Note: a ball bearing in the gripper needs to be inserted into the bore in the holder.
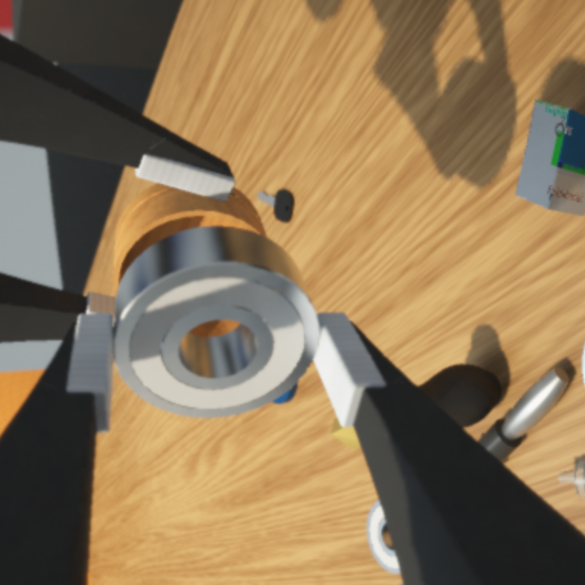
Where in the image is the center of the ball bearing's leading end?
(211, 309)

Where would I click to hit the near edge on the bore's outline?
(184, 217)

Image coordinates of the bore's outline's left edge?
(120, 294)

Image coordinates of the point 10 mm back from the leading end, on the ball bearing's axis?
(216, 337)

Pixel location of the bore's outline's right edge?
(271, 272)

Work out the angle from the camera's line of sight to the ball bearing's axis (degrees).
39

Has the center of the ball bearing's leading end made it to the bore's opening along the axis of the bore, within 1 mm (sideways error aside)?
no

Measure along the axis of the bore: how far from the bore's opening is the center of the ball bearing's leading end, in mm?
32.6 mm

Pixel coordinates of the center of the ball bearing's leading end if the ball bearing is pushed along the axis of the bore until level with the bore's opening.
(199, 236)

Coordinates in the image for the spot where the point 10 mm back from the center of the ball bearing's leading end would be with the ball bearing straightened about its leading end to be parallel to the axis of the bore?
(216, 338)

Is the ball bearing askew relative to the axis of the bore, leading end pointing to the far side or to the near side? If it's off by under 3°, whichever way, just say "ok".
ok

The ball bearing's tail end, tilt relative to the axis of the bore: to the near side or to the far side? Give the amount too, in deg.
0°

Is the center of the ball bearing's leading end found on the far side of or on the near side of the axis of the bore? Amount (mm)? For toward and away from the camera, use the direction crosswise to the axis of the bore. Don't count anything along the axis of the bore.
16.0 mm to the near side

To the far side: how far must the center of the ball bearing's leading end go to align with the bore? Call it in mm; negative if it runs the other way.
+16.0
